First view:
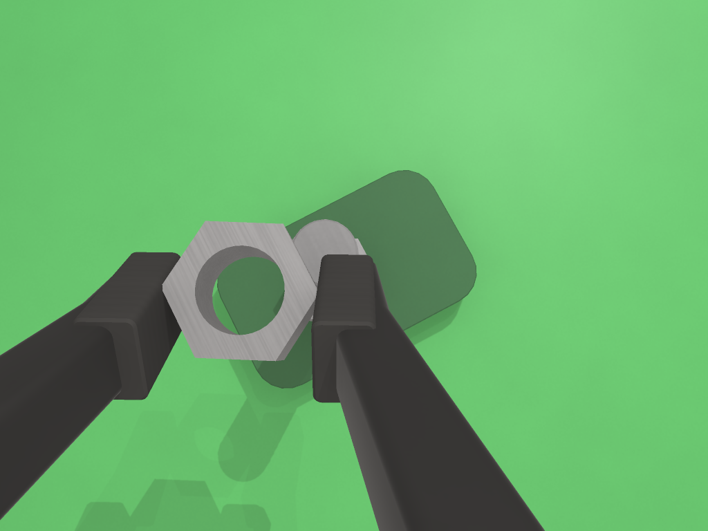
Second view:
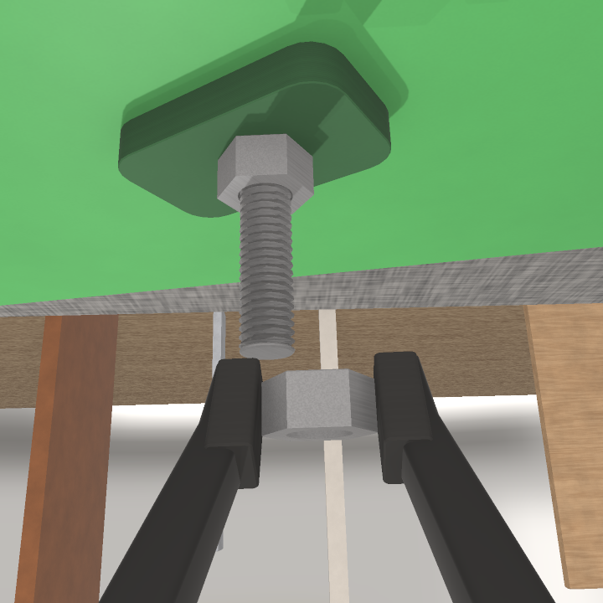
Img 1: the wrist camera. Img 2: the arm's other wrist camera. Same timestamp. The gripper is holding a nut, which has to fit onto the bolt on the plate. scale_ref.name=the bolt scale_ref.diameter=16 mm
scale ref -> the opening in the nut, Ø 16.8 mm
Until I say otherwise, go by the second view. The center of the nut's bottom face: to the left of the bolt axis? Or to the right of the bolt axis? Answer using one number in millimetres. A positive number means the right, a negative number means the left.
13.4
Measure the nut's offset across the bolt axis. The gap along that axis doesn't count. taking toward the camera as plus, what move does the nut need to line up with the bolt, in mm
-12.3 mm
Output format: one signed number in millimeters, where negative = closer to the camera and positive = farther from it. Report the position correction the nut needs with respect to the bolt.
12.3
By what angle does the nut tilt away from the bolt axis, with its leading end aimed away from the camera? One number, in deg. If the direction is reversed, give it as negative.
0
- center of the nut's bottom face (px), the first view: (252, 296)
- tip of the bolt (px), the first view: (324, 251)
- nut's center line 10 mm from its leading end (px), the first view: (243, 291)
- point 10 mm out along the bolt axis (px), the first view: (321, 244)
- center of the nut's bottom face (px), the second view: (317, 380)
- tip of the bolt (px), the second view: (267, 353)
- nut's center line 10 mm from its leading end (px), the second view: (319, 419)
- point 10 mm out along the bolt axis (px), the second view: (267, 389)
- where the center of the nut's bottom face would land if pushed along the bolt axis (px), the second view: (316, 340)
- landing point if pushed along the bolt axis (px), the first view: (260, 300)
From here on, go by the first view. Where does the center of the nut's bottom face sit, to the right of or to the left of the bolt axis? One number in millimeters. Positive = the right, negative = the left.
-14.3
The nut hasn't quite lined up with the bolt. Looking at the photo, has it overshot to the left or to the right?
It has overshot to the left.
